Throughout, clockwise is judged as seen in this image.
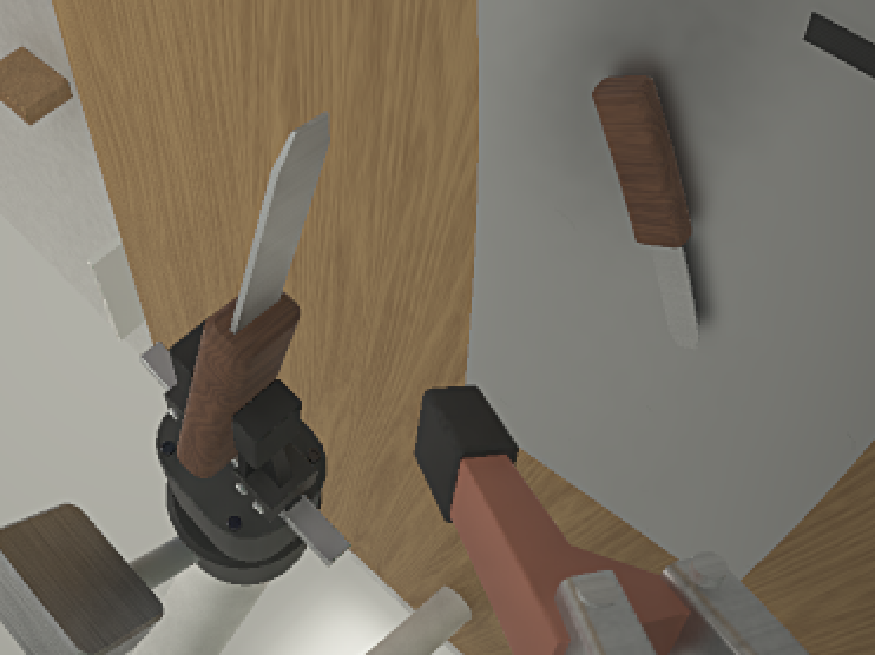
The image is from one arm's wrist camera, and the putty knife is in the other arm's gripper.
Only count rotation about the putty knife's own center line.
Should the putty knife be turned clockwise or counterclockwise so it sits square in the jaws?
Clockwise
